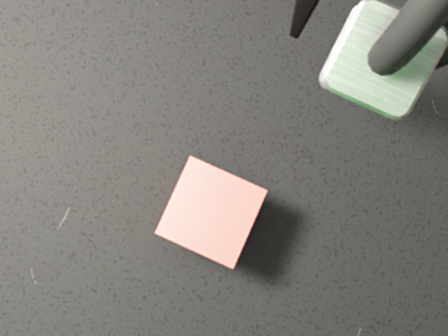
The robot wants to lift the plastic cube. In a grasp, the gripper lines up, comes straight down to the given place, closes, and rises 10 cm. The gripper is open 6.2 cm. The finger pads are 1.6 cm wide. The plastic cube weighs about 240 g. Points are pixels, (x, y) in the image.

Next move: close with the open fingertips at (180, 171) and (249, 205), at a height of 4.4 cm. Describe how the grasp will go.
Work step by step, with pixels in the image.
Way in: a finger hits the plastic cube at (249, 212).
Answer: A finger hits the plastic cube on the way in.
